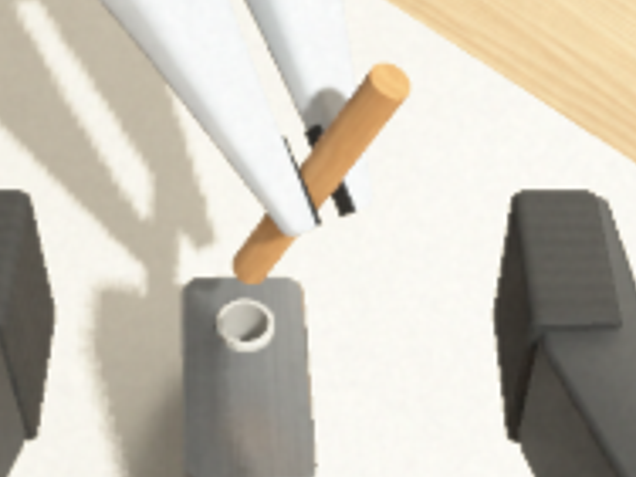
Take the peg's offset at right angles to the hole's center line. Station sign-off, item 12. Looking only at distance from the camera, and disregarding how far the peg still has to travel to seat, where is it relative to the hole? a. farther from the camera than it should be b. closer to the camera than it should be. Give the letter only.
b

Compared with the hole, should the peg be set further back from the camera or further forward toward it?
Further back

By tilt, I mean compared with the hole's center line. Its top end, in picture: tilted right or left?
right

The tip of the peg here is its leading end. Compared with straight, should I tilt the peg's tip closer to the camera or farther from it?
Closer to the camera.

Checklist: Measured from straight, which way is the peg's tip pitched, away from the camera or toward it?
The tip is pitched 5° away from the camera.

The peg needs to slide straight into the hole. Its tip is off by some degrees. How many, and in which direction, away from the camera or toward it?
5 degrees, away from the camera.
